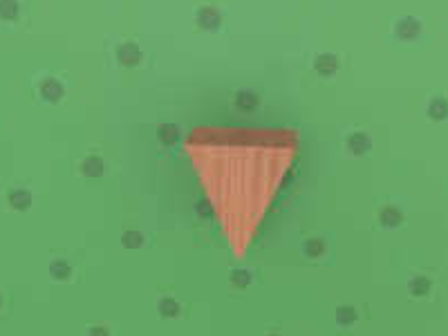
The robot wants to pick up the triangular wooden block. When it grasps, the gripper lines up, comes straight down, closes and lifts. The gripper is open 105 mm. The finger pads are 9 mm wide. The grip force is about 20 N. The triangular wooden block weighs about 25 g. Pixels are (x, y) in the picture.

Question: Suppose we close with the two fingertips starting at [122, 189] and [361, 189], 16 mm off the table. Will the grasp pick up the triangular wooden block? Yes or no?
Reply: Yes
